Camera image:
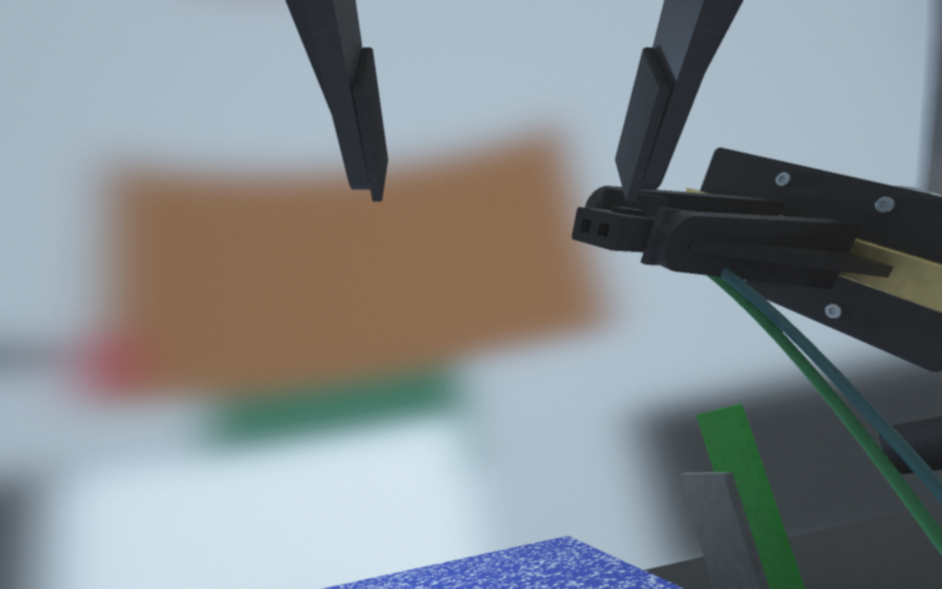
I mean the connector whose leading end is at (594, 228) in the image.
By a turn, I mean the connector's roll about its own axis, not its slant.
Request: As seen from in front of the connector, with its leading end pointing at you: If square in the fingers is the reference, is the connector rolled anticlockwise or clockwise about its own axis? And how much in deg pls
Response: anticlockwise, 7°

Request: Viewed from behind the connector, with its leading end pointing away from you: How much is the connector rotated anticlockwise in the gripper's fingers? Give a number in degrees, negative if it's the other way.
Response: -7
